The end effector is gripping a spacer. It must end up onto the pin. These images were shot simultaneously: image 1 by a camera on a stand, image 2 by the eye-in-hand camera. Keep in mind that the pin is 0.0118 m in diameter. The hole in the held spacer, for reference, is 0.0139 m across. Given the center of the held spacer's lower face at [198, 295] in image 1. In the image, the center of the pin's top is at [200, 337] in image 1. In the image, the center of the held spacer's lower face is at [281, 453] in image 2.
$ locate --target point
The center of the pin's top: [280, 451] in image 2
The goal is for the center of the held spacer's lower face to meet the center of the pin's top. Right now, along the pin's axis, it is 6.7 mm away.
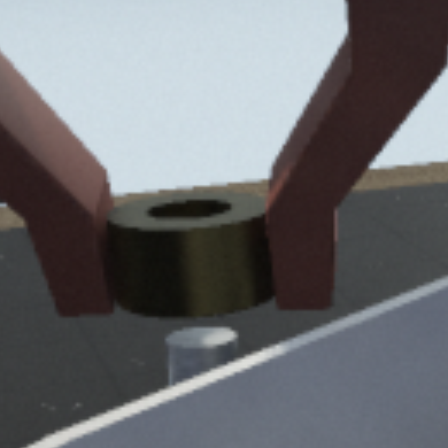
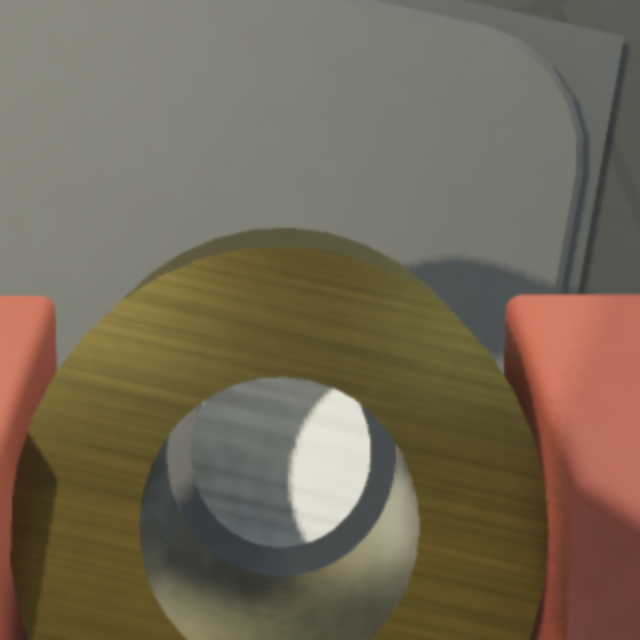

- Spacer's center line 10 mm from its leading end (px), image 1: [192, 236]
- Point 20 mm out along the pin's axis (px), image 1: [189, 217]
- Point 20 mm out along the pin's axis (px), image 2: [280, 545]
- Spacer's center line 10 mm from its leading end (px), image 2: [280, 499]
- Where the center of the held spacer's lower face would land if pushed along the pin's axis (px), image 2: [281, 429]
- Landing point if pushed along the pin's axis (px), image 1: [202, 334]
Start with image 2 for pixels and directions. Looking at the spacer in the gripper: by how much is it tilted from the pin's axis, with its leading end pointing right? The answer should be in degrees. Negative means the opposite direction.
1
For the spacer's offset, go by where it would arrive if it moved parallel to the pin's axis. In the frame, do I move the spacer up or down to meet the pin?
down
